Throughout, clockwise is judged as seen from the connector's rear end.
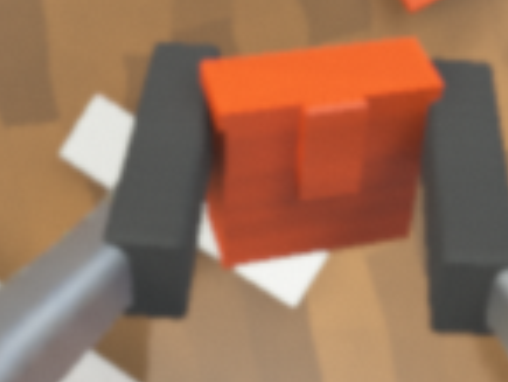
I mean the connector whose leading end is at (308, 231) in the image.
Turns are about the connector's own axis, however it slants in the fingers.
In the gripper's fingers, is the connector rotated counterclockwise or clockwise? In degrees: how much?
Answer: 18.7 deg counterclockwise
